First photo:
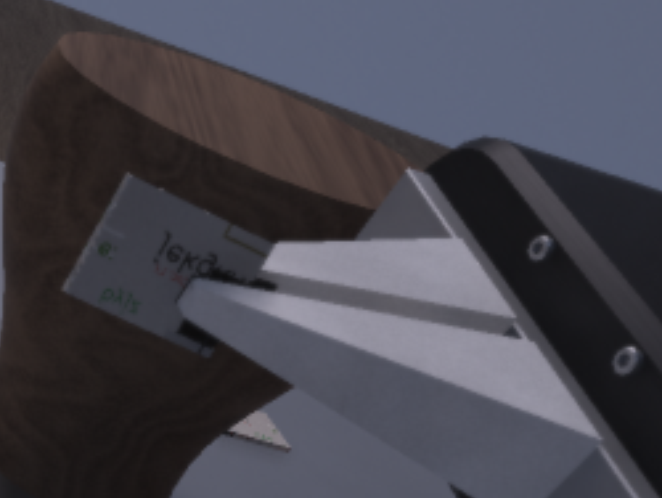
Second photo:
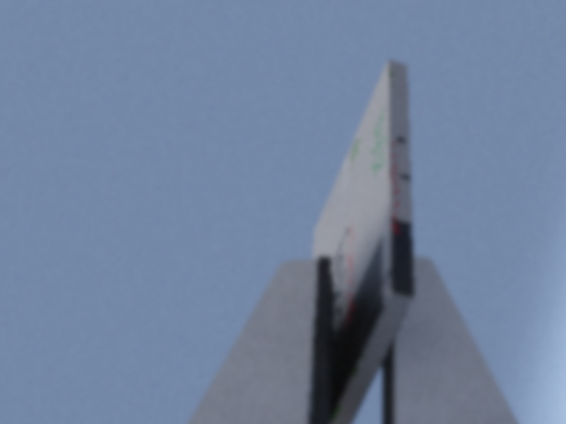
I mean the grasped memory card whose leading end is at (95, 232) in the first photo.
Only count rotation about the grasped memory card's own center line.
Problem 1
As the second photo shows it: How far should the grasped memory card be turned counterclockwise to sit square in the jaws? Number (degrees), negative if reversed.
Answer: +21.9

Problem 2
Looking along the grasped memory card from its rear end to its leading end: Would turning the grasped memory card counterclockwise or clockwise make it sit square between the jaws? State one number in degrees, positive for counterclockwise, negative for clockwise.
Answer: +21.9

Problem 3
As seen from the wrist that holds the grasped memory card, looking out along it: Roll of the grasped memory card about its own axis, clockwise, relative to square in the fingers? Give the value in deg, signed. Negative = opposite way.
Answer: +21.9
